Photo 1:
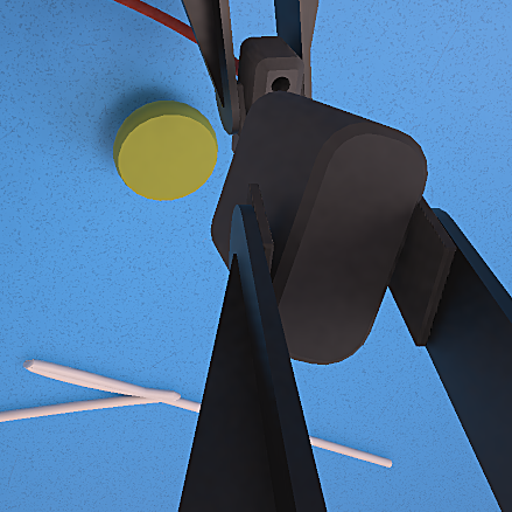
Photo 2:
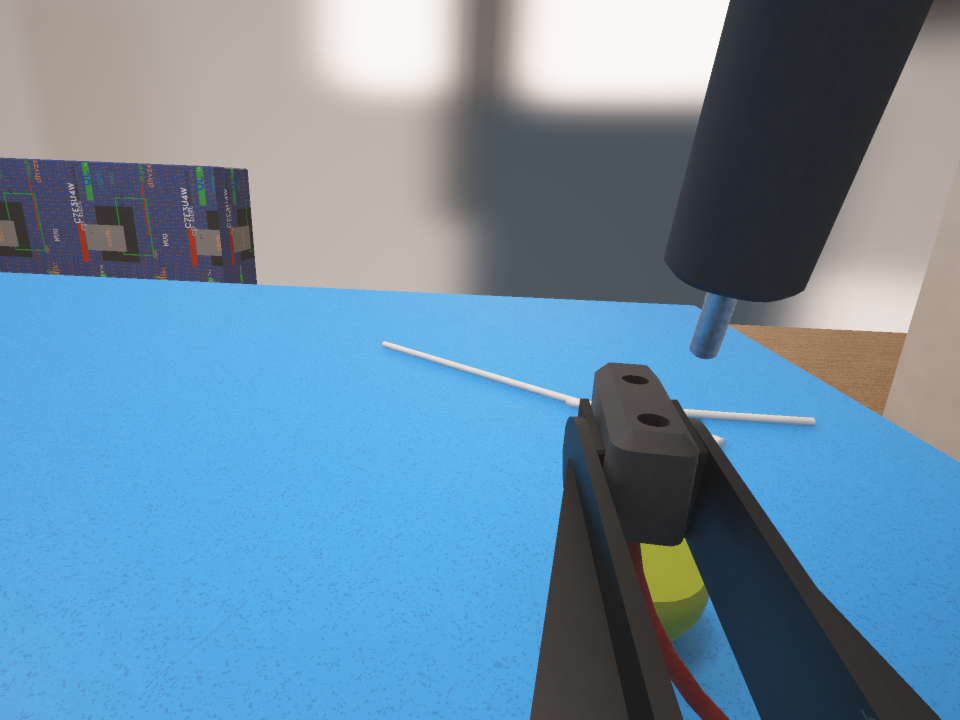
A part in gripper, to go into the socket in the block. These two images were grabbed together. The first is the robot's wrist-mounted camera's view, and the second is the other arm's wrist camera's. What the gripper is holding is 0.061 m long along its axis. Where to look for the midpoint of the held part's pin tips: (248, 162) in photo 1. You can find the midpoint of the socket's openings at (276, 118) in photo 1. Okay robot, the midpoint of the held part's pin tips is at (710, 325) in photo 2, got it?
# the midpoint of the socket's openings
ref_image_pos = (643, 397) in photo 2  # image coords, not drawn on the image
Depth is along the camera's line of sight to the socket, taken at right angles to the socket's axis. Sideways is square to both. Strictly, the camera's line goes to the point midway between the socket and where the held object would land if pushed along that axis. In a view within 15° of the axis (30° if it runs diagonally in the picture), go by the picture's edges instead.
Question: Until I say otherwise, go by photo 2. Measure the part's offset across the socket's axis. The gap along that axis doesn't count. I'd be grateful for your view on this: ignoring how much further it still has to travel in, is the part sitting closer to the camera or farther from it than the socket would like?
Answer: farther
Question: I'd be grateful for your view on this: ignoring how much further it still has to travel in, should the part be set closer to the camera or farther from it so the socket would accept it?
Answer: closer
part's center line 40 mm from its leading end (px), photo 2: (796, 71)
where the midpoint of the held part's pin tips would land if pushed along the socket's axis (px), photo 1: (236, 138)
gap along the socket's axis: 12.5 mm
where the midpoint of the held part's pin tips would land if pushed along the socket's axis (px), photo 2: (698, 391)
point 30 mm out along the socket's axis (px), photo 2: (668, 223)
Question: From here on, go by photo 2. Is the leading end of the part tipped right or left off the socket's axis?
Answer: left
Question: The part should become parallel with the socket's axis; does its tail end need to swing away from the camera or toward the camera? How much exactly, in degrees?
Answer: away, 17°
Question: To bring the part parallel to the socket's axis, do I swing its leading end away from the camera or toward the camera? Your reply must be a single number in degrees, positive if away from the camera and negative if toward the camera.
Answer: -17
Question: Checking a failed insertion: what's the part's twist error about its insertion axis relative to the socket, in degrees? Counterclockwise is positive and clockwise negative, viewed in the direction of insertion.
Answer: -18°
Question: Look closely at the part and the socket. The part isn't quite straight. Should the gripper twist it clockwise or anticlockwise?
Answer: anticlockwise
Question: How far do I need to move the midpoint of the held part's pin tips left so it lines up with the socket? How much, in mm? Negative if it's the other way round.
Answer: 8.9
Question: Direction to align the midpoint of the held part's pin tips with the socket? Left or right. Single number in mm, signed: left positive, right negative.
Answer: 8.9
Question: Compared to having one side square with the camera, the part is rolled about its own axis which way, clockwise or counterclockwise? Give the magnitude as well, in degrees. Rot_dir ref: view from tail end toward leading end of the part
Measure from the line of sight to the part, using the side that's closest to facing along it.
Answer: counterclockwise, 2°
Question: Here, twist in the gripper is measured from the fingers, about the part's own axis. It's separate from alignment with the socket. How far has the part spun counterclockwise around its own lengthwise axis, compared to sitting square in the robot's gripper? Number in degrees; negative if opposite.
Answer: -16
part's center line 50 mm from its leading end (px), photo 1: (321, 227)
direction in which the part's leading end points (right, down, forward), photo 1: [-0.10, -0.19, 0.98]
